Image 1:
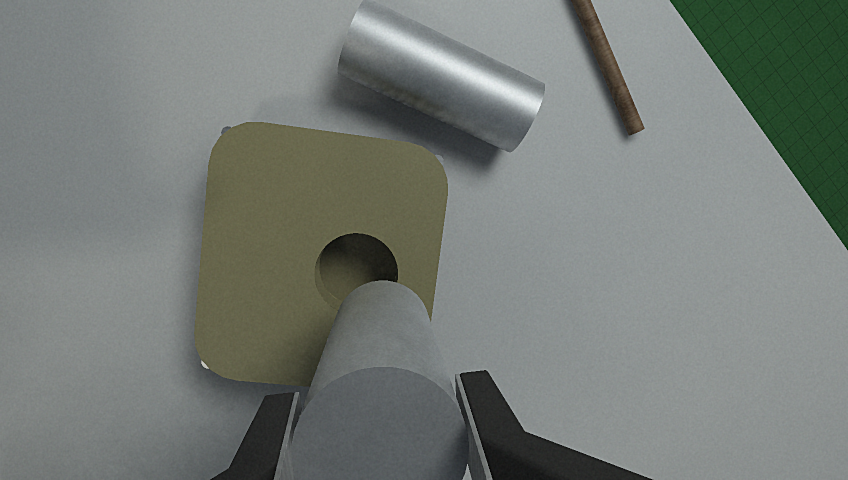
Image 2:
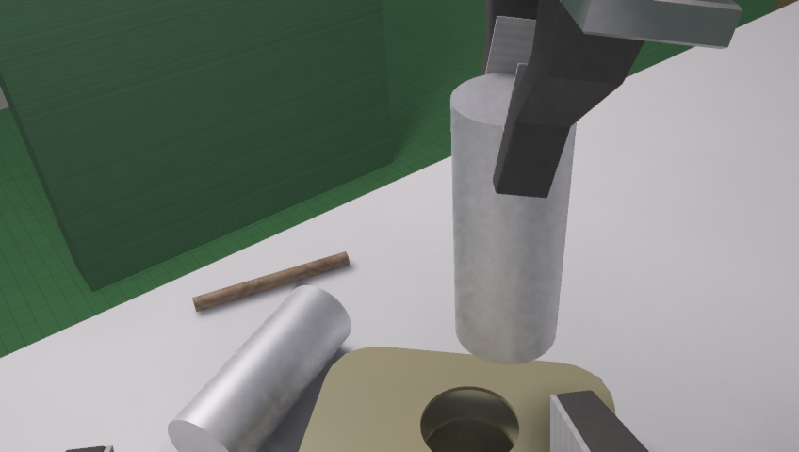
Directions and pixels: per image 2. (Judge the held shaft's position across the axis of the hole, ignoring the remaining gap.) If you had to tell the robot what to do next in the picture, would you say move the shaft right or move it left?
I'd say move it left.
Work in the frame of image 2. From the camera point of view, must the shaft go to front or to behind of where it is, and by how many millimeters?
To front, 10 mm
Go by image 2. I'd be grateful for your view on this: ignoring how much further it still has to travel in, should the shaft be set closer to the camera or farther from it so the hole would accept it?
closer
